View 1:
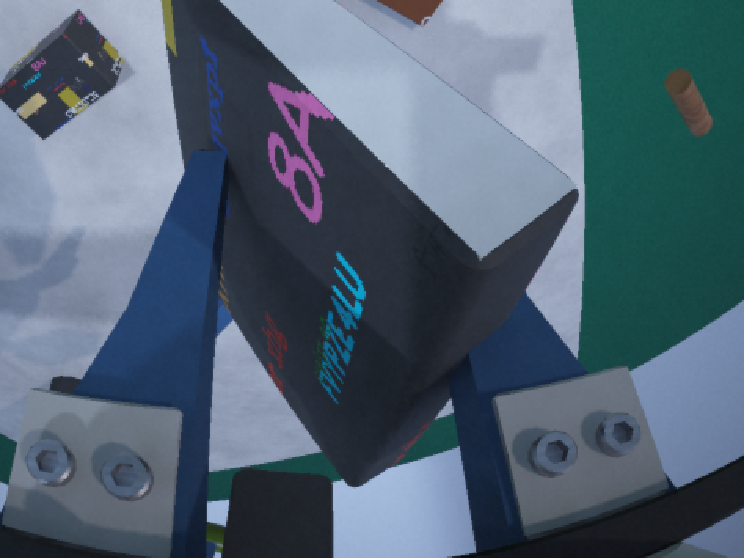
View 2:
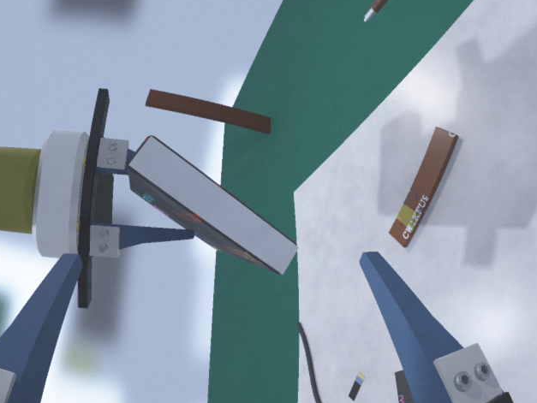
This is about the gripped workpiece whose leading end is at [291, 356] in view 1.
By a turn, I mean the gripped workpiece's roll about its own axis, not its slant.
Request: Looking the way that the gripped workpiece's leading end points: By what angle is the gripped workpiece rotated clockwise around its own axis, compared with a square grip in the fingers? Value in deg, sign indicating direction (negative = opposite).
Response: -30.6

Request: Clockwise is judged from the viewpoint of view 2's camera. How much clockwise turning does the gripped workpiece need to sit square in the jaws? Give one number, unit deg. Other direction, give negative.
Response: -30.6

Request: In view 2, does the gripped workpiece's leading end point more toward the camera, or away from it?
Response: Toward
